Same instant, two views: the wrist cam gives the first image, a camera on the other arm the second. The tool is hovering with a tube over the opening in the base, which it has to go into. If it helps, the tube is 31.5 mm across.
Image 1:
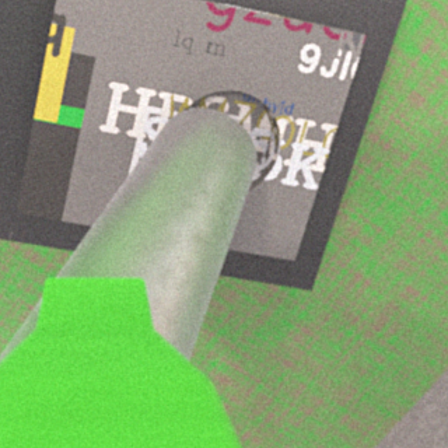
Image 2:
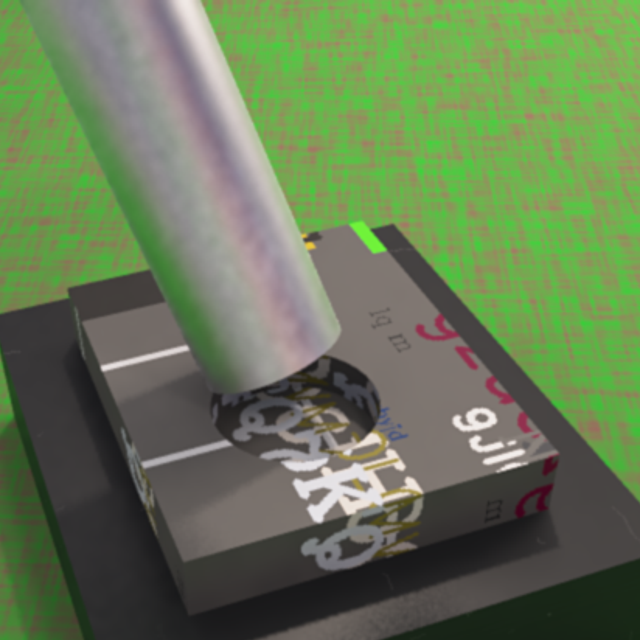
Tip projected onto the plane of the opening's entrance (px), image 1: (200, 146)
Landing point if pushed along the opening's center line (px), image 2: (273, 384)
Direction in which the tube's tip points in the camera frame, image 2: [0.41, 0.84, 0.35]
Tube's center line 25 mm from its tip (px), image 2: (225, 252)
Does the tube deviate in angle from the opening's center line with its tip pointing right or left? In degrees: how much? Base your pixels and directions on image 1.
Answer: 26° right
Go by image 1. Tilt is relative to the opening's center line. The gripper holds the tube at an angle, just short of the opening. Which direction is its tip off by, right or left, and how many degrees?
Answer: Right, 26 degrees
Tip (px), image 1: (205, 154)
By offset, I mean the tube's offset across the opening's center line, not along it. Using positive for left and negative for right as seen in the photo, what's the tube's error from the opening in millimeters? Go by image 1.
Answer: +8 mm
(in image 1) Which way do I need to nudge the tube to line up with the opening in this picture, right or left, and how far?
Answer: Right, 8 mm
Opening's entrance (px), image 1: (225, 145)
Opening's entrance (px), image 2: (295, 403)
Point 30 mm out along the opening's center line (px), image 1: (253, 179)
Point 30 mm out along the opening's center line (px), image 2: (294, 288)
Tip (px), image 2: (272, 355)
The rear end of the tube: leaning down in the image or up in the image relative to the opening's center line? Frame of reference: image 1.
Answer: Down
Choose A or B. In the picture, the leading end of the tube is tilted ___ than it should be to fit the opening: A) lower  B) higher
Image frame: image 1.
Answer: B
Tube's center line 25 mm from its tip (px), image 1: (184, 195)
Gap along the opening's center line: 8 mm
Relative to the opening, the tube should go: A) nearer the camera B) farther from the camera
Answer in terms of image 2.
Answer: A
